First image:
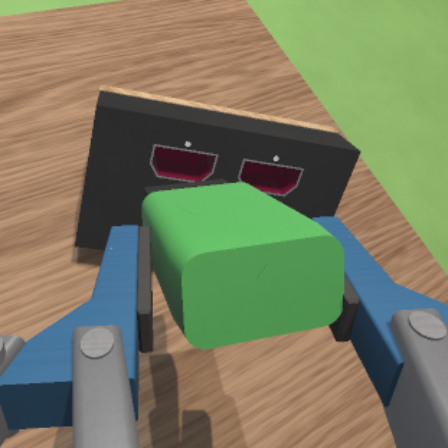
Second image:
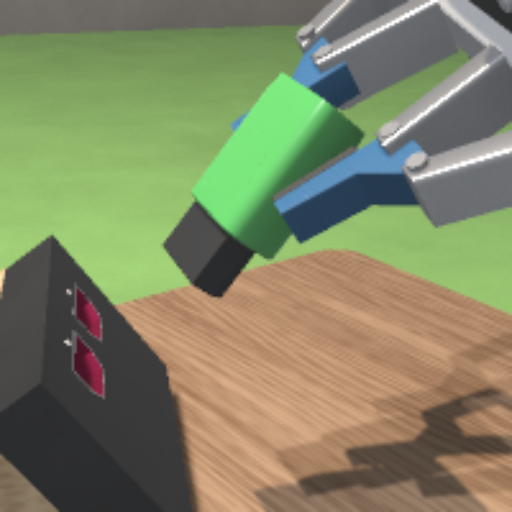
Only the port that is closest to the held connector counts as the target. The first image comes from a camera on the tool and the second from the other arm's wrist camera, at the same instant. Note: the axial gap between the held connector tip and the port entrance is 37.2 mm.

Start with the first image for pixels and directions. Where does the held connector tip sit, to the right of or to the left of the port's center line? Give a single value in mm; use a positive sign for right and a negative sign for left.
-2.1
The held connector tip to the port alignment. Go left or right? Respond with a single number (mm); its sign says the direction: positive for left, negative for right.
-2.1
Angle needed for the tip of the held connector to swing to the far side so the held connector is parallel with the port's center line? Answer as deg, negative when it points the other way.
-13
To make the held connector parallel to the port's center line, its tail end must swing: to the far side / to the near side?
far side
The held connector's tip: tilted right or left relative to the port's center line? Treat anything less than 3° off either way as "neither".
left
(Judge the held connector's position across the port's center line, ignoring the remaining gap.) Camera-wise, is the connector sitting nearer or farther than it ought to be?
nearer
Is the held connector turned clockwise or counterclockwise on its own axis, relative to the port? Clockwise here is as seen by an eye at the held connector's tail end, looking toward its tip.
counterclockwise
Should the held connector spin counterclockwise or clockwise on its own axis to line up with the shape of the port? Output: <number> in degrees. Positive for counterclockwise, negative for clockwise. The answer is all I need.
-13
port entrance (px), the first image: x=182, y=165
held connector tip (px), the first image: x=184, y=202
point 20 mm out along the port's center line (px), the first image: x=189, y=191
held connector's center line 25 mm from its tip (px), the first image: x=213, y=232
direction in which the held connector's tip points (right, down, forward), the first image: [-0.20, -0.12, 0.97]
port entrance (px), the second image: x=89, y=367
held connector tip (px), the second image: x=192, y=274
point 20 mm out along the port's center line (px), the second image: x=150, y=322
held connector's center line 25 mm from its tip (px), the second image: x=254, y=193
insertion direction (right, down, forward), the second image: [-0.81, 0.57, 0.15]
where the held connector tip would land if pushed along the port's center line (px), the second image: x=74, y=360
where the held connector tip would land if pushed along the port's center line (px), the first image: x=172, y=149
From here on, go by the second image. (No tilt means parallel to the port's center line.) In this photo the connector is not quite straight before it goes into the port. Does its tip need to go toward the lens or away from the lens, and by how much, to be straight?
Toward the lens, 2°
